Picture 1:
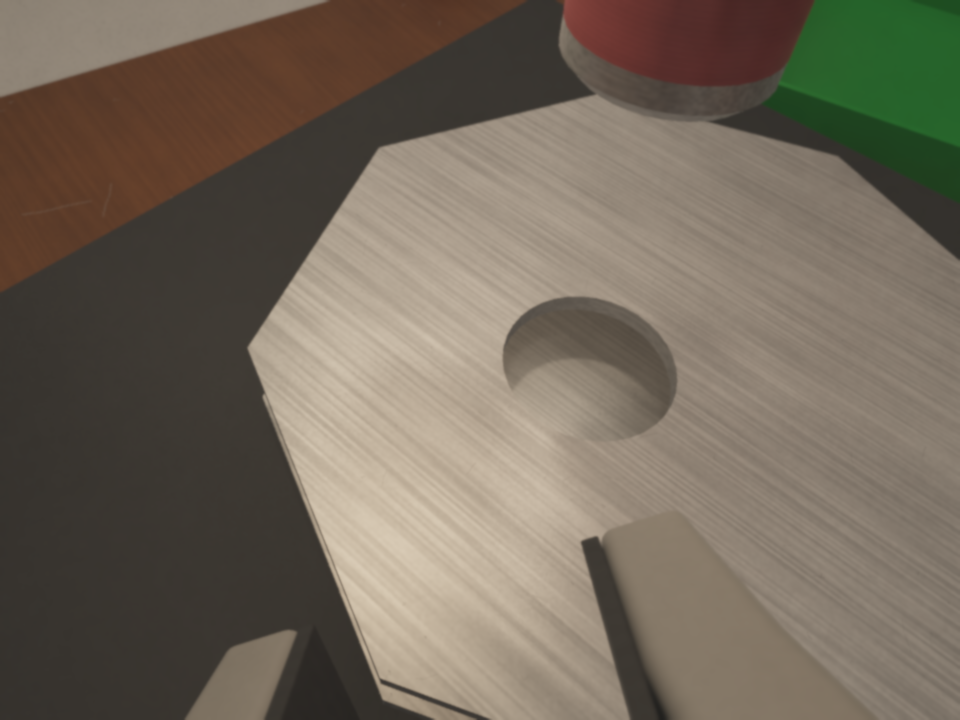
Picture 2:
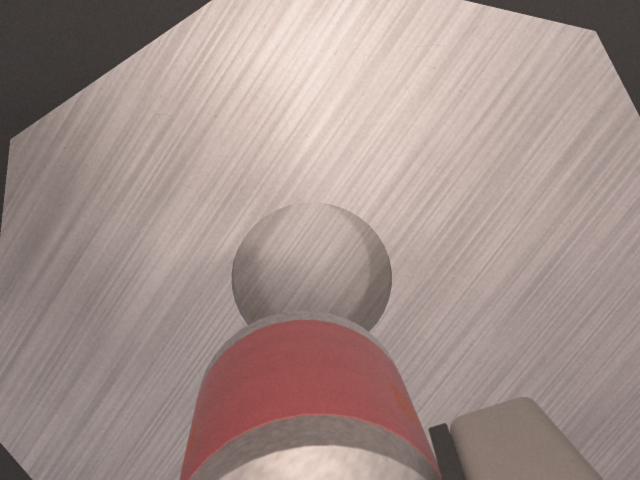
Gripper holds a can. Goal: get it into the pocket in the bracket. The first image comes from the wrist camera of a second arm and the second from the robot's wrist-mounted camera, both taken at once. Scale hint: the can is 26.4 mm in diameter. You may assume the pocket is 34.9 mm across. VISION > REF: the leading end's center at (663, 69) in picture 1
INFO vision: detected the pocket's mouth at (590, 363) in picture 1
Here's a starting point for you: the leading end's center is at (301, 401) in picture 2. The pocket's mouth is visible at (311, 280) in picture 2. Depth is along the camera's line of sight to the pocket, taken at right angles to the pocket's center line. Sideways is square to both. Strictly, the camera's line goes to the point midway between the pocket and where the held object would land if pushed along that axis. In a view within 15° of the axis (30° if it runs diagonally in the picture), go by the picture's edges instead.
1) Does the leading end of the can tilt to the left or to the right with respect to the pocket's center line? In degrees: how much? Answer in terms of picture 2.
Left, 3.1 deg
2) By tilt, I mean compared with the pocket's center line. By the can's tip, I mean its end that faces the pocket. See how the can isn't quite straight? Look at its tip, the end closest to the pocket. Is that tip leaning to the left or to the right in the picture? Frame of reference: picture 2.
Left
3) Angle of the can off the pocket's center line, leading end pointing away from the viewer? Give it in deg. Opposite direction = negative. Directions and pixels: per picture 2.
1.4
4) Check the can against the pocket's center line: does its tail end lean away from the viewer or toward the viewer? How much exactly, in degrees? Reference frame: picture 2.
Toward, 1.4 deg
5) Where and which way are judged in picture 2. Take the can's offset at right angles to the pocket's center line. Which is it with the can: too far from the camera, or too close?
Too close to the camera, 4.8 mm.
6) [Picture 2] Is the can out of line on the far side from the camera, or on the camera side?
On the camera side, 4.8 mm.
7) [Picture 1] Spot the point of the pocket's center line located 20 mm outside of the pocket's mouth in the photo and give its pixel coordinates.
(614, 297)
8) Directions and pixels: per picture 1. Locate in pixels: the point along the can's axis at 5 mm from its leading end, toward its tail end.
(675, 28)
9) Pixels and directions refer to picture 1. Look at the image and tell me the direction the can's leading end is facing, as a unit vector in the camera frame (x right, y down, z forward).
[-0.07, 0.62, 0.78]
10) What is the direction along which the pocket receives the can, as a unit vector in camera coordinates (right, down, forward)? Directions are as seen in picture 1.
[-0.09, 0.58, 0.81]
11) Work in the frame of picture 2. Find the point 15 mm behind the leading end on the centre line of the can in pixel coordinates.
(307, 463)
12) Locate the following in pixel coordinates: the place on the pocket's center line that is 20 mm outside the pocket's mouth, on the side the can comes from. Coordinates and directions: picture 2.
(312, 314)
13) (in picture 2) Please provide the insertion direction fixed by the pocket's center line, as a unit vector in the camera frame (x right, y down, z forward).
[-0.02, -0.26, 0.96]
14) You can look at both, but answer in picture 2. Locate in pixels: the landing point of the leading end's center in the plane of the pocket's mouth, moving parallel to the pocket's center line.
(304, 259)
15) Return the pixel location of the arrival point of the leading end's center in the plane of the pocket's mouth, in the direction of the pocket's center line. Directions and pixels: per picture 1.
(565, 366)
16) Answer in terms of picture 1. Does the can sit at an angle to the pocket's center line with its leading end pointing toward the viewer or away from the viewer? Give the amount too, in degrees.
Toward, 2.6 deg
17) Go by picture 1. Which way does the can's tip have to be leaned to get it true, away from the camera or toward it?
Away
